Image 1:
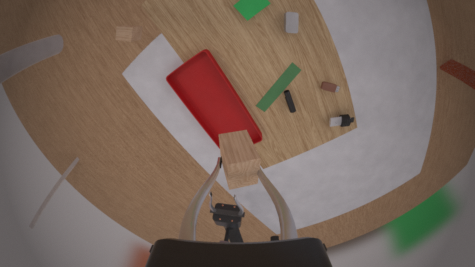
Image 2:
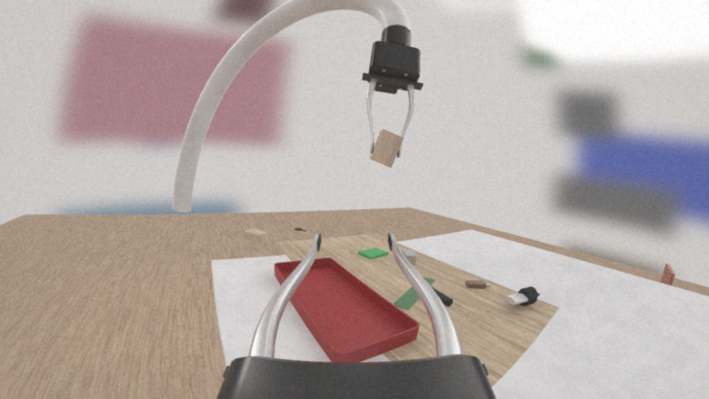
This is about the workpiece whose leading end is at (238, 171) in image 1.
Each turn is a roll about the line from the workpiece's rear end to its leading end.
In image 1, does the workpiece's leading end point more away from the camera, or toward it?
away
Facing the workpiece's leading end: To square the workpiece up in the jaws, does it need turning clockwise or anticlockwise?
anticlockwise
